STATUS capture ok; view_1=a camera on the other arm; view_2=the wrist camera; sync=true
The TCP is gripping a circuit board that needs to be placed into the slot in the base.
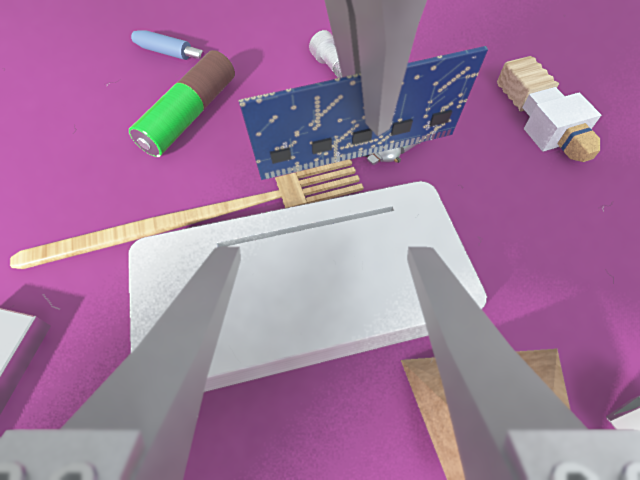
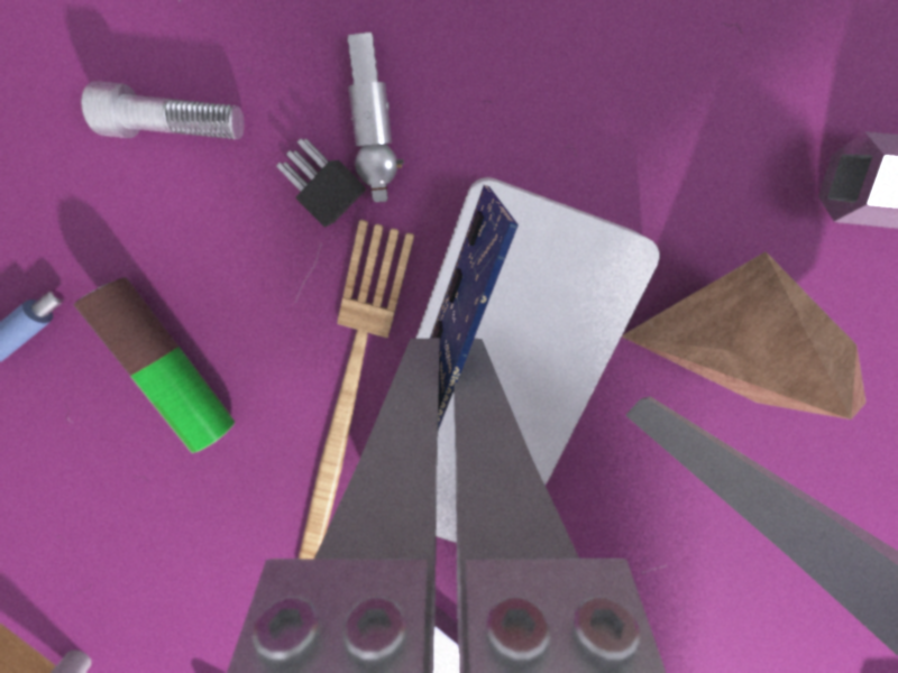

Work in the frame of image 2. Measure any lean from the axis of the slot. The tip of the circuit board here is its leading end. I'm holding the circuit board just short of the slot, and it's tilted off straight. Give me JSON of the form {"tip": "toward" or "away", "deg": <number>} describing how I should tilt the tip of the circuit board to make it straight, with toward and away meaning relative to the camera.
{"tip": "away", "deg": 4}
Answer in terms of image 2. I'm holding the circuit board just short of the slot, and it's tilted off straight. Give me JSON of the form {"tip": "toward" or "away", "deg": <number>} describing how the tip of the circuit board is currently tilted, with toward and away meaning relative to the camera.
{"tip": "toward", "deg": 4}
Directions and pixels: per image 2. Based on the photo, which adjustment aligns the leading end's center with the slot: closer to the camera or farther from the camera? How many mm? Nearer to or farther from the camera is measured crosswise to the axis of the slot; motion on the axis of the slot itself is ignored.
22.5 mm farther
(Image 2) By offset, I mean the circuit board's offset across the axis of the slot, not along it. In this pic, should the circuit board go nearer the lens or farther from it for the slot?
Farther
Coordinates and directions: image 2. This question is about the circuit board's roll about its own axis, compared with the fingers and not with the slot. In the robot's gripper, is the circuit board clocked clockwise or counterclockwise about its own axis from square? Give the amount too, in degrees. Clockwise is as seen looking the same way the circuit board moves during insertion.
18° clockwise
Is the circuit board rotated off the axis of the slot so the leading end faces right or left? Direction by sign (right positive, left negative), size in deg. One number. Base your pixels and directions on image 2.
-7
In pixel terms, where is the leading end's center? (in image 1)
(358, 155)
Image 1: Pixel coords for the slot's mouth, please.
(307, 226)
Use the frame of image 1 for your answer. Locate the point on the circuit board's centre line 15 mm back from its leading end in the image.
(360, 129)
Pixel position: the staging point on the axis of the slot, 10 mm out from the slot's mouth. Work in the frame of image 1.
(306, 212)
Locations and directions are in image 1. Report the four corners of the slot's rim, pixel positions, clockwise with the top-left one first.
(218, 242), (390, 206), (392, 210), (219, 247)
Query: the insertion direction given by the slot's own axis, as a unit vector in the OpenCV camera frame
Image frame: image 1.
[0.00, 0.51, 0.86]
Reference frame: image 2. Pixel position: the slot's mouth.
(445, 356)
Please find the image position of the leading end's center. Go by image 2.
(439, 318)
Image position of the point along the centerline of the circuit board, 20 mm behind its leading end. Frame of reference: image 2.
(442, 352)
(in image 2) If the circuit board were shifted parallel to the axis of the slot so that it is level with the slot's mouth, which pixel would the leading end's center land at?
(445, 290)
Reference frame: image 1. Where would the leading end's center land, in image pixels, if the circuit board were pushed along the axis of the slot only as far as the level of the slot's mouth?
(353, 201)
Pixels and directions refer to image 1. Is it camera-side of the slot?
No.
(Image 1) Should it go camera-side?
Yes.
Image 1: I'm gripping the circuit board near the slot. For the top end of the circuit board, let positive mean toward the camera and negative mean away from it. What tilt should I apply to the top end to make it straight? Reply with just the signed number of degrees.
-8
